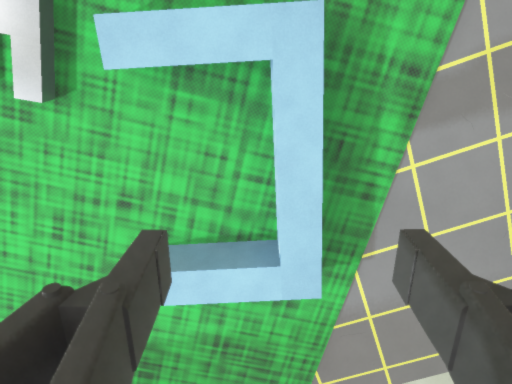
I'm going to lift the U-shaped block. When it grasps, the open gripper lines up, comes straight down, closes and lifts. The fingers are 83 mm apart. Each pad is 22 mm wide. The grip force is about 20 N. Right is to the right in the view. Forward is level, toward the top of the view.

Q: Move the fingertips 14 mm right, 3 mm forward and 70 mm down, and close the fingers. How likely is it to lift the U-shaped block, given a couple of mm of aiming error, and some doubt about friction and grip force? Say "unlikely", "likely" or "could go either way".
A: could go either way

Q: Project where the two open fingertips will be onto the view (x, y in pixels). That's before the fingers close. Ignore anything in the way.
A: [222, 182] and [377, 181]

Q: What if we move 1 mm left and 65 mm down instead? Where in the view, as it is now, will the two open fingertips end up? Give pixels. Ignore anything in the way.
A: [194, 191] and [351, 190]

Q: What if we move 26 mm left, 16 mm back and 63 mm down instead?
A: [148, 220] and [301, 220]
